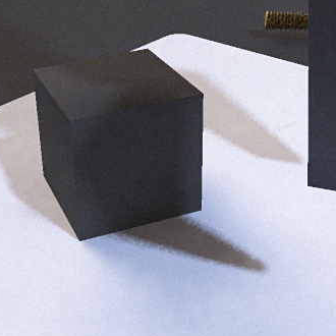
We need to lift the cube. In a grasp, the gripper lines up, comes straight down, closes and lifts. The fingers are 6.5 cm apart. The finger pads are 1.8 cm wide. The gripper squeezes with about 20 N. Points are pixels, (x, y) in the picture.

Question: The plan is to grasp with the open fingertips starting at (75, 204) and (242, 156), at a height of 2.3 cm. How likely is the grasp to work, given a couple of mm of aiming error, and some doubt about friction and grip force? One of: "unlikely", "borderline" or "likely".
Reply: borderline
